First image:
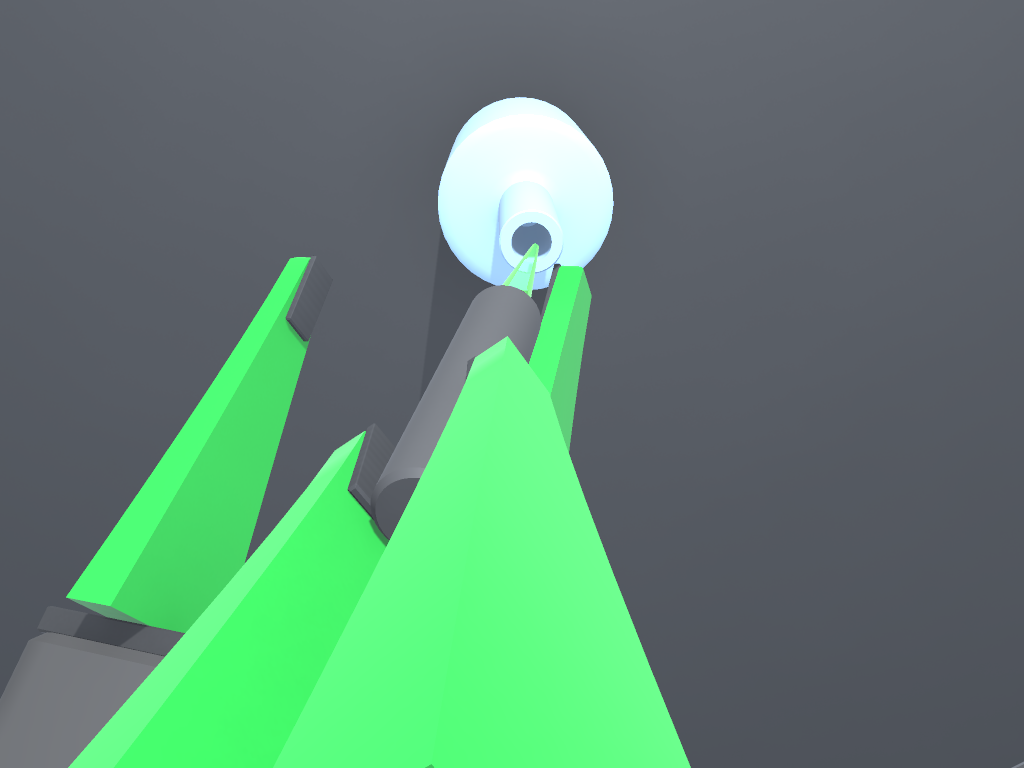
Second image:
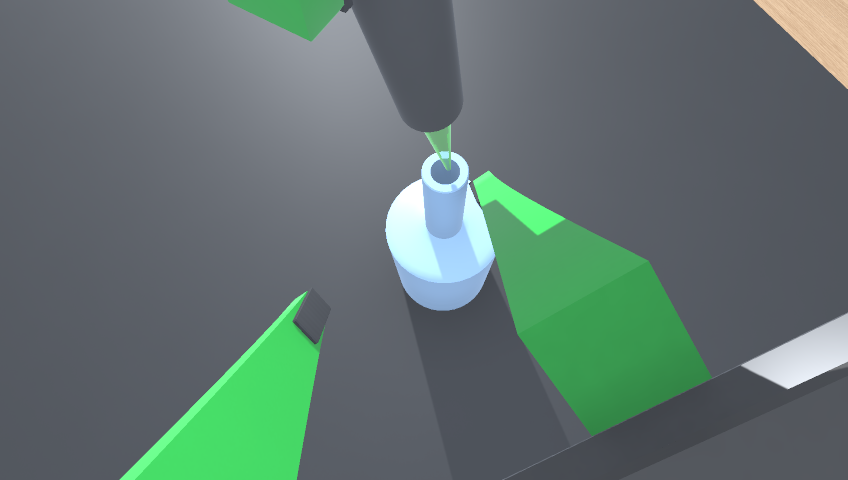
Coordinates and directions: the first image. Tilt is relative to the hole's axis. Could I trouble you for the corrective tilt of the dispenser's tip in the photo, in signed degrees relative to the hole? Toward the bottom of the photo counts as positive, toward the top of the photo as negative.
+6°

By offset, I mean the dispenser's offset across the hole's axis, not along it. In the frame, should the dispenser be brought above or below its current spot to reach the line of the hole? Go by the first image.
Above

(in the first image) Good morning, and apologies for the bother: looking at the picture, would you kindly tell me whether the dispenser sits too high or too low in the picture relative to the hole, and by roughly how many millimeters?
Too low, by 1 mm

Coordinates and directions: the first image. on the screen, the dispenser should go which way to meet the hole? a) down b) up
b

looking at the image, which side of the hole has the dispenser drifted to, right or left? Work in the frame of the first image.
right

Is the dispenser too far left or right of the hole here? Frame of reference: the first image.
right

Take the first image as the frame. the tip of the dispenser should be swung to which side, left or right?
left

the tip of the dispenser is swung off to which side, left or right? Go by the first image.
right

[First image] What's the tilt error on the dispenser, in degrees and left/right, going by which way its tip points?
10° right
